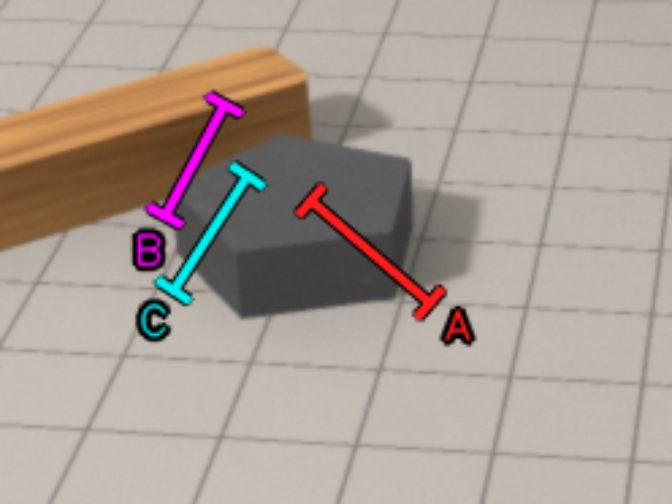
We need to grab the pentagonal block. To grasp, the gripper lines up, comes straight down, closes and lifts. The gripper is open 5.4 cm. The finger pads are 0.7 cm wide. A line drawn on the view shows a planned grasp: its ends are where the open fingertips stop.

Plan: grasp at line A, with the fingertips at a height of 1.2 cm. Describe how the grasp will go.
A finger hits the pentagonal block on the way in.
